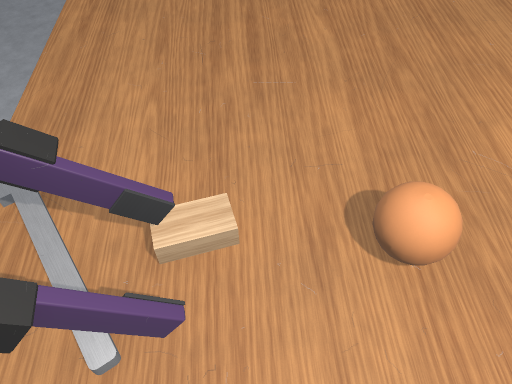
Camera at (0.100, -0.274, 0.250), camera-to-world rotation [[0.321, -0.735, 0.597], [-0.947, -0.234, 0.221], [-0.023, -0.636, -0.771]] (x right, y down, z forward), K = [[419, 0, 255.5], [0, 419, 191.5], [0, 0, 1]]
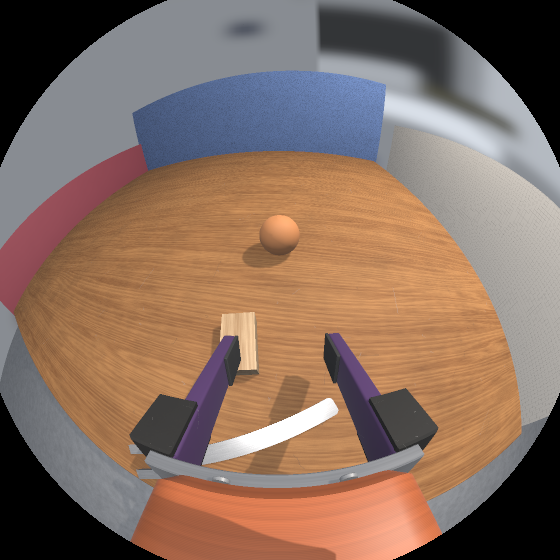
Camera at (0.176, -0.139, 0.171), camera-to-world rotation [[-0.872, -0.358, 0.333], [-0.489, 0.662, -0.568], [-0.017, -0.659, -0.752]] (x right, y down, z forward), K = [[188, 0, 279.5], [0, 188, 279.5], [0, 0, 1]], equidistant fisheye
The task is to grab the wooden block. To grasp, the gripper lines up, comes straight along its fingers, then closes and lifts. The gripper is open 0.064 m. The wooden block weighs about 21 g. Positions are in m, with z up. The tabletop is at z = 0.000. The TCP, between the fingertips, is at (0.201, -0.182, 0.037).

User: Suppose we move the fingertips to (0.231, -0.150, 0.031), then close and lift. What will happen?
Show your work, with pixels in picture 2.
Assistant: Open fingertips: (190, 361) and (268, 365)
Their height above the table: 0.031 m
Way in: clear.
Between the pads: nothing. They close 0.006 m short of it.
Answer: The fingers miss it, and close on air.

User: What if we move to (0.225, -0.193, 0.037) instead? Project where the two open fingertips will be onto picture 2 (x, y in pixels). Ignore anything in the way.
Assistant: (224, 322) and (301, 321)

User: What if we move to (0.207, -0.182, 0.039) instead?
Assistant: (232, 342) and (316, 341)
